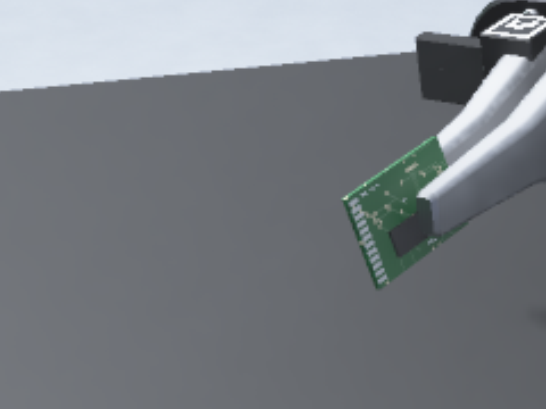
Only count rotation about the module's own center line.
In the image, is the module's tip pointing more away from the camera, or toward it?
toward

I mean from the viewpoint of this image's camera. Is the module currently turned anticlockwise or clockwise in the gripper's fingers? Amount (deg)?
anticlockwise, 16 deg
